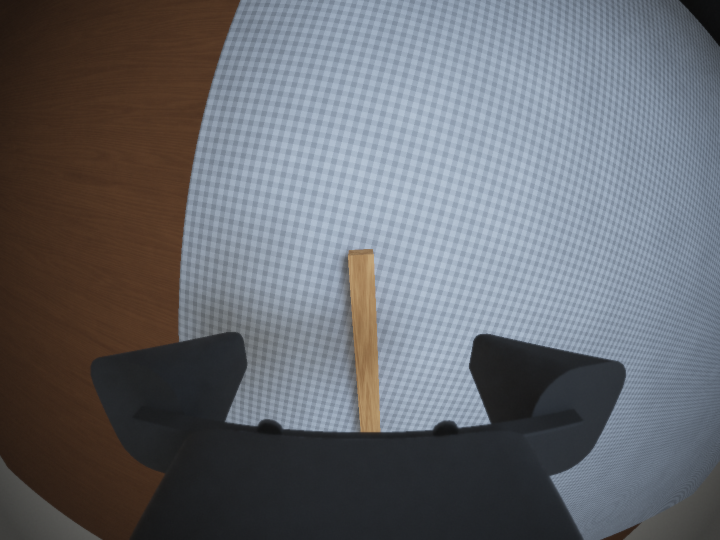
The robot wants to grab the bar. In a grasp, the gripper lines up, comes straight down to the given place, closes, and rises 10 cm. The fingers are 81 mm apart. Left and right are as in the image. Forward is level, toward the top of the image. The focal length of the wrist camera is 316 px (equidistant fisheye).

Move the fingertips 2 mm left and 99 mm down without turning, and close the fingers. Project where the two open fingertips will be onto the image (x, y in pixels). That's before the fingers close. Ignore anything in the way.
[293, 274] and [418, 275]

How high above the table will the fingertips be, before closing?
22 mm

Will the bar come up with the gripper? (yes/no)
no
